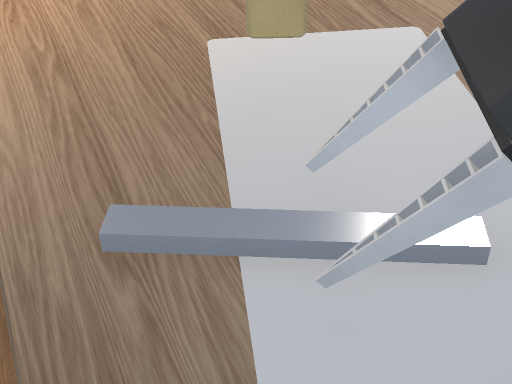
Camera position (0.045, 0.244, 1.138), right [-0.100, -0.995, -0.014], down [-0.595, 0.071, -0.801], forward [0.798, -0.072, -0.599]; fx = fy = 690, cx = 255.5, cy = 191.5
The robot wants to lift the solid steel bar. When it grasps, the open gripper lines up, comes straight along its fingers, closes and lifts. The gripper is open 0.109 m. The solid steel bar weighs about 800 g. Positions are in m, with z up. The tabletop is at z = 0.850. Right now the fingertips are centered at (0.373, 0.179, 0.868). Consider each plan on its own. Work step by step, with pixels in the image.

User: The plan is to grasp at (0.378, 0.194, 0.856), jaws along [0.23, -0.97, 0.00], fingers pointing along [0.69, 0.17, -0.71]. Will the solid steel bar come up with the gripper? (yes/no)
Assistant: Open fingertips: (204, 251) and (365, 213)
Their height above the table: 0.006 m
Way in: a finger hits the solid steel bar at (376, 215).
Answer: no

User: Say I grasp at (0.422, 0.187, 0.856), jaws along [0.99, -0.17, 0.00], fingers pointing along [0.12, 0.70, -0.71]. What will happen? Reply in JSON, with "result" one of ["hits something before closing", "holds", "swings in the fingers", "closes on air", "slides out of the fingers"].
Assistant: Open fingertips: (287, 242) and (292, 146)
Their height above the table: 0.006 m
Way in: a finger hits the solid steel bar at (311, 234).
Answer: {"result": "hits something before closing"}

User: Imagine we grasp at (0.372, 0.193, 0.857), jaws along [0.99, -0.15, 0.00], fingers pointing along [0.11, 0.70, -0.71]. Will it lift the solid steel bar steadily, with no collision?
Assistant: Open fingertips: (289, 298) and (291, 184)
Their height above the table: 0.007 m
Way in: clear.
The fingers overlap it by 0.015 m from their tips.
Width at the pads: 0.029 m
Once gripped, the pads press on it head-on.
Weight: about 800 g
Center of mass: (291, 233)
The pads can hold that.
Answer: Yes.

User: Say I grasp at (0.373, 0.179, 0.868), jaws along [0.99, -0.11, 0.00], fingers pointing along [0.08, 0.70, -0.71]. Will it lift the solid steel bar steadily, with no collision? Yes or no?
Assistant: Open fingertips: (320, 281) and (309, 169)
Their height above the table: 0.018 m
Way in: clear.
Between the pads: nothing. They close 0.001 m to the side of it.
Answer: No

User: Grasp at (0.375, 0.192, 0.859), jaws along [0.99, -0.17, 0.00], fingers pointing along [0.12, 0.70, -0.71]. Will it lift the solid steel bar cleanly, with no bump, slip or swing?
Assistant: Open fingertips: (289, 292) and (294, 180)
Their height above the table: 0.009 m
Way in: clear.
The fingers overlap it by 0.012 m from their tips.
Width at the pads: 0.029 m
Once gripped, the pads press on it head-on.
Weight: about 800 g
Center of mass: (291, 233)
The pads can hold that.
Answer: Yes
